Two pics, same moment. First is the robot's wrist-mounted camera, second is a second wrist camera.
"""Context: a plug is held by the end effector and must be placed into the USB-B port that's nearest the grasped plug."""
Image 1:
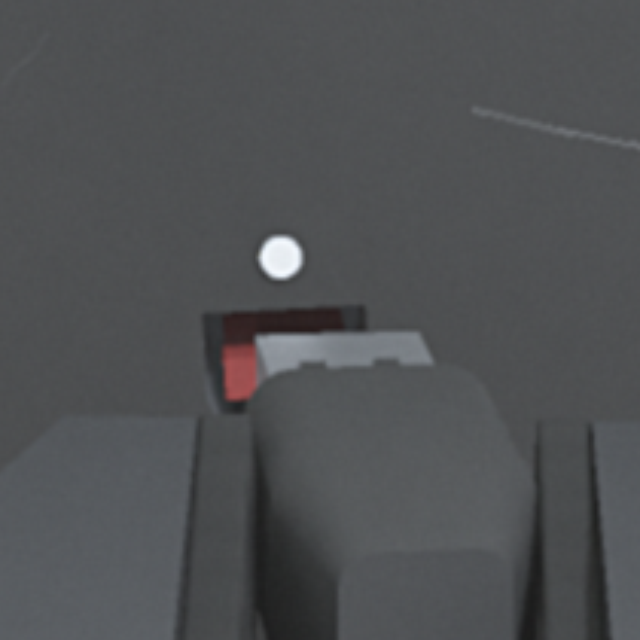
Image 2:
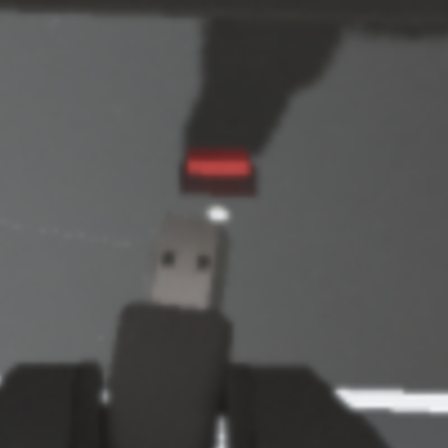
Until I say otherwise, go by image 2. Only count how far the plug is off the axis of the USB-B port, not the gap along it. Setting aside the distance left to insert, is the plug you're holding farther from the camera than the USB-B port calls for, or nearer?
Farther
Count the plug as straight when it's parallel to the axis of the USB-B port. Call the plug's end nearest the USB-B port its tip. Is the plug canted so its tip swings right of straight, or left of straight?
Right
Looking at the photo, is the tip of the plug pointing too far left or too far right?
It's pointing too far right.
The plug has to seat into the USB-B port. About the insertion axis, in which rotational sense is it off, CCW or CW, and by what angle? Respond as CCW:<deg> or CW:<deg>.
CW:3
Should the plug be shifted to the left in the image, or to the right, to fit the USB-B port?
It should be shifted to the right.
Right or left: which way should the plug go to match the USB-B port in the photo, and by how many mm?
Right, 2.2 mm
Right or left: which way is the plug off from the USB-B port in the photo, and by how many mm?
Left, 2.2 mm
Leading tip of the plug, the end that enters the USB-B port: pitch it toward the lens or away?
Away
